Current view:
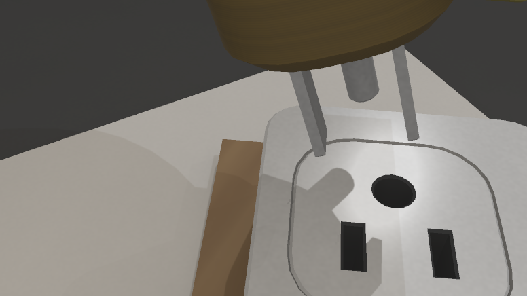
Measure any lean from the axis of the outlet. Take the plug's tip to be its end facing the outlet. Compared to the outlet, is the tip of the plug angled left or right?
Right.
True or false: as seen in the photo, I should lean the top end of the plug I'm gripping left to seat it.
False
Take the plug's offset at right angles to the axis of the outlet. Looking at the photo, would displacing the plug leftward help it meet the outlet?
No
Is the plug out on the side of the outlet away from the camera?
Yes
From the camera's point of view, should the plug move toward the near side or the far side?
Toward the near side.
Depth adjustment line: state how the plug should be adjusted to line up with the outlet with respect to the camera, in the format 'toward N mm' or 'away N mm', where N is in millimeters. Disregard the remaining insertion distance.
toward 9.1 mm
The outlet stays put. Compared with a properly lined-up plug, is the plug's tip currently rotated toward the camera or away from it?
The tip is rotated 4° toward the camera.
